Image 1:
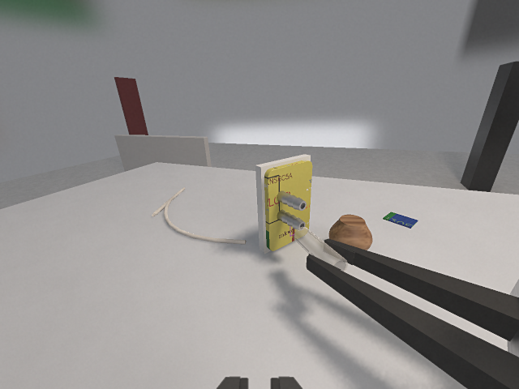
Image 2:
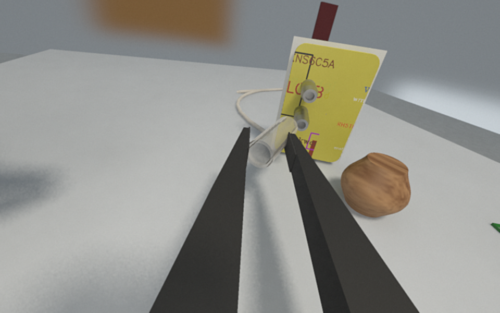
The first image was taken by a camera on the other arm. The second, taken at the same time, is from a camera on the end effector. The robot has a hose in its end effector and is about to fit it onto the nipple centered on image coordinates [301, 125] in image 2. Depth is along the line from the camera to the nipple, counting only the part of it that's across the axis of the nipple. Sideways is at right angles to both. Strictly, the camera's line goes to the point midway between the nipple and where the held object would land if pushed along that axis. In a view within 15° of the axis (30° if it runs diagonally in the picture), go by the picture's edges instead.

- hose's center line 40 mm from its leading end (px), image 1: (332, 262)
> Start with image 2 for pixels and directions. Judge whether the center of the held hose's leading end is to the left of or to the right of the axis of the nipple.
left
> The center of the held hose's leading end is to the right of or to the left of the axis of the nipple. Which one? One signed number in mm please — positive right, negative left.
-9.7
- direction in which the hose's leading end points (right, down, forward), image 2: [0.43, -0.39, 0.81]
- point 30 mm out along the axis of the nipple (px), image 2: (302, 144)
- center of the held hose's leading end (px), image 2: (286, 127)
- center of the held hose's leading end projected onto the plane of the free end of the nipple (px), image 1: (293, 230)
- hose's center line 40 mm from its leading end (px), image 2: (264, 149)
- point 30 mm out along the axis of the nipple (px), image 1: (330, 241)
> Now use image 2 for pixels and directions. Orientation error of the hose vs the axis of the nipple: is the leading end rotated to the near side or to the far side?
far side
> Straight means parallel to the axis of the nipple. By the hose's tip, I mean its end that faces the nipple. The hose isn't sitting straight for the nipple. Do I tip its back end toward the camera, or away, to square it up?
Away
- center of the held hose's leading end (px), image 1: (301, 234)
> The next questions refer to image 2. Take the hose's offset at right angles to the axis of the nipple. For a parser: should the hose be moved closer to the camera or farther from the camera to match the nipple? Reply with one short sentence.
It should be moved farther from the camera.
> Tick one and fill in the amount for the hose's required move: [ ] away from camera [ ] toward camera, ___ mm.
Away from camera, 2.1 mm
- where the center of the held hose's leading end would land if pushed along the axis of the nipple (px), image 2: (287, 122)
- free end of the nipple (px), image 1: (302, 226)
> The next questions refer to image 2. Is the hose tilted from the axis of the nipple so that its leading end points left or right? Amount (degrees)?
right, 14°
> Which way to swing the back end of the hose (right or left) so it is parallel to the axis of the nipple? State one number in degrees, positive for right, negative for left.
14
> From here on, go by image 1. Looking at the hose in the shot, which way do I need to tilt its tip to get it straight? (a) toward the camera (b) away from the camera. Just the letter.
a
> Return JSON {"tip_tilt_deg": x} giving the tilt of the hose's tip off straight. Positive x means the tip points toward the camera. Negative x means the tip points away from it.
{"tip_tilt_deg": -13}
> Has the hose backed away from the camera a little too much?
No
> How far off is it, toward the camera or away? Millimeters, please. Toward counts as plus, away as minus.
+7.5 mm
